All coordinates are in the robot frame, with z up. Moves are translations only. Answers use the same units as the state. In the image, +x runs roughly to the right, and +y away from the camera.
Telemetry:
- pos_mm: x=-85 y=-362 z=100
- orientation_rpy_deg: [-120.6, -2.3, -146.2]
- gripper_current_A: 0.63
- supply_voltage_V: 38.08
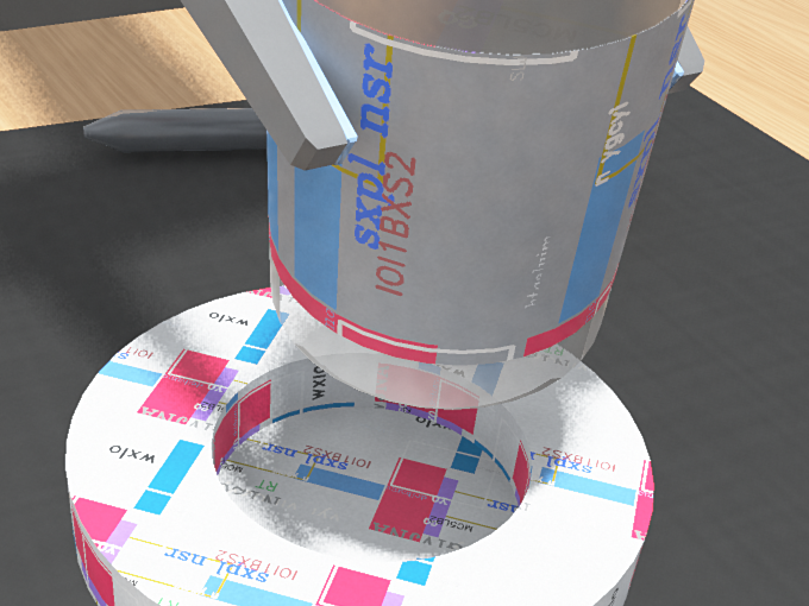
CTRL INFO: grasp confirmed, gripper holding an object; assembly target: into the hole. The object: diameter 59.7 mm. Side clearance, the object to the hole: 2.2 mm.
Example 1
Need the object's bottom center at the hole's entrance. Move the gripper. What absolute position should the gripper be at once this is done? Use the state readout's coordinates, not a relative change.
x=-94 y=-362 z=63
